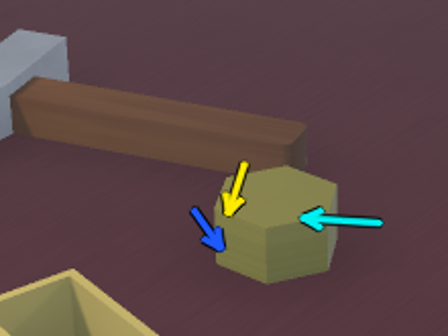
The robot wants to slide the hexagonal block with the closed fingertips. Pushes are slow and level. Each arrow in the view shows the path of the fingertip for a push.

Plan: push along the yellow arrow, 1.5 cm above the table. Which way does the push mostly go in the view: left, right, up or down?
down

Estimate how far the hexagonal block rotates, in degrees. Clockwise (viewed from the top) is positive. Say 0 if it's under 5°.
-26
